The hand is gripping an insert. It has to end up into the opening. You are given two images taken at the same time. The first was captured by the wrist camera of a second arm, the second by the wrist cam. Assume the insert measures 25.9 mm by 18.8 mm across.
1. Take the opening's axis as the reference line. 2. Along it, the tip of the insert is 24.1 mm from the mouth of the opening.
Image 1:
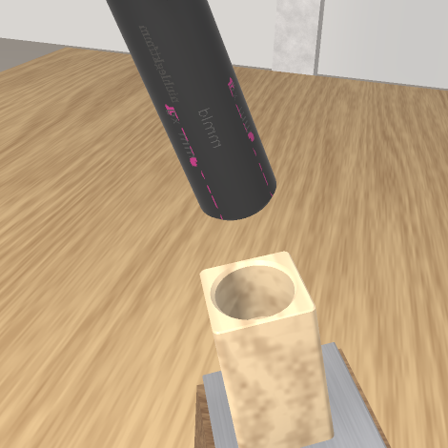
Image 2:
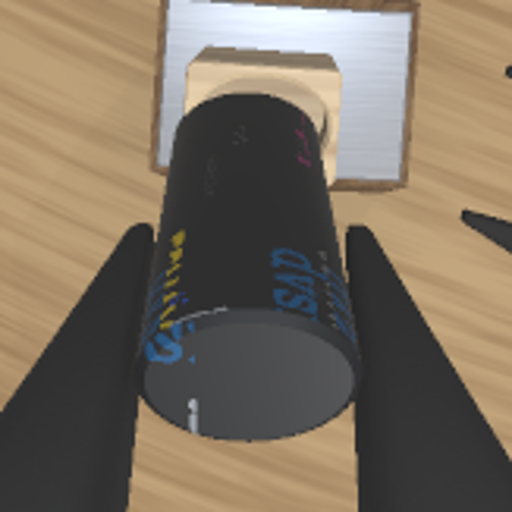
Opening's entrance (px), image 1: (253, 287)
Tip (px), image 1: (239, 195)
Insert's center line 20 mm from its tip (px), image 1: (207, 120)
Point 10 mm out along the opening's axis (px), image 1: (247, 252)
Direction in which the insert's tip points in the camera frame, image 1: [0.30, 0.81, 0.50]
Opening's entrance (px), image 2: (260, 124)
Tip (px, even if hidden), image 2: (246, 138)
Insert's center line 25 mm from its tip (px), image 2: (246, 192)
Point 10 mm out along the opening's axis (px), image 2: (259, 132)
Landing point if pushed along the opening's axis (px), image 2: (250, 120)
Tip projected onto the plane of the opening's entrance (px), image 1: (255, 283)
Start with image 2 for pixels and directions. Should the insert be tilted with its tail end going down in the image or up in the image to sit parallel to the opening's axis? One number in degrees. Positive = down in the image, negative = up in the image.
-11.4
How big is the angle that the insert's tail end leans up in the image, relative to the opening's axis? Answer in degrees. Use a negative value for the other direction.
-11.4
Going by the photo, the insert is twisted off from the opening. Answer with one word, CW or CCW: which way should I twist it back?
CW
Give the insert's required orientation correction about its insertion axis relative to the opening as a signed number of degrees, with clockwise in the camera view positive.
4.0°
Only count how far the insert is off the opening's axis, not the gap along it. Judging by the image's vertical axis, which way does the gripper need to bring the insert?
Down
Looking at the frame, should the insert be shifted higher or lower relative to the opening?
Lower
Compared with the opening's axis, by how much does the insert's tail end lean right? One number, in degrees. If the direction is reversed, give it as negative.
2.1
